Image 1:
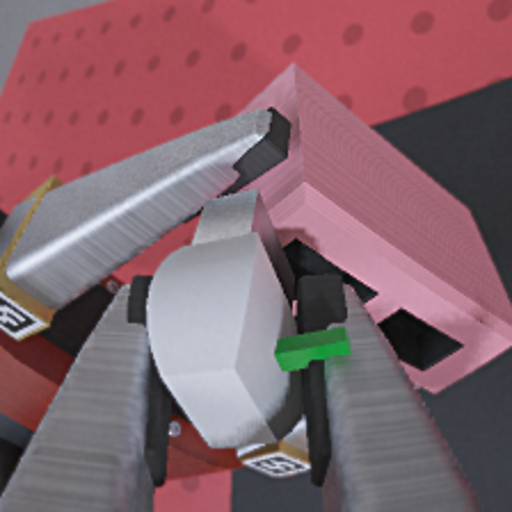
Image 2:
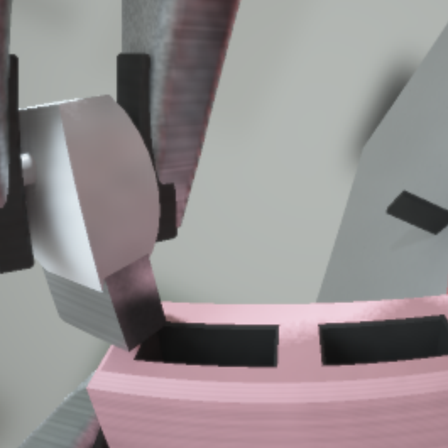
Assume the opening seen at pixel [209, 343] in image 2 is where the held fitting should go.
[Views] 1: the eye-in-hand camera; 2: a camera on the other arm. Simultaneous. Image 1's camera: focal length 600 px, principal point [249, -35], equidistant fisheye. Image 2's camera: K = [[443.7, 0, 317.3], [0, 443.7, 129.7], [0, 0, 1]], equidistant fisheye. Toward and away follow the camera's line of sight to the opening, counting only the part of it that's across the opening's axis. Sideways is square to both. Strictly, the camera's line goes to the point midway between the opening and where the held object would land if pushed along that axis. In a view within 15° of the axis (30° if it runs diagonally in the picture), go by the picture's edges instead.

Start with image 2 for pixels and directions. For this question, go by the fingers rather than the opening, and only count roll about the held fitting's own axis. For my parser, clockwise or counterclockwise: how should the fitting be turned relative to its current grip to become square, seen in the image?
clockwise

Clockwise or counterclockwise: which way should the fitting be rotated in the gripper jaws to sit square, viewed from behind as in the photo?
Clockwise

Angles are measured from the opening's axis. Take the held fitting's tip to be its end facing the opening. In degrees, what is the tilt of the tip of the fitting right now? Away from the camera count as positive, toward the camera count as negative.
-3°

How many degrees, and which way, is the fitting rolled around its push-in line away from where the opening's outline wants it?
28° clockwise.

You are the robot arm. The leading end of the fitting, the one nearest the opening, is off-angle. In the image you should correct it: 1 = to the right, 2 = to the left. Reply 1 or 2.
2

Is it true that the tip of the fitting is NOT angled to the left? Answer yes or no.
yes

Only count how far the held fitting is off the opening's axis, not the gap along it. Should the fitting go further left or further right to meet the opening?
right

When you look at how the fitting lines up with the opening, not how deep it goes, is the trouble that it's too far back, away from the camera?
Yes
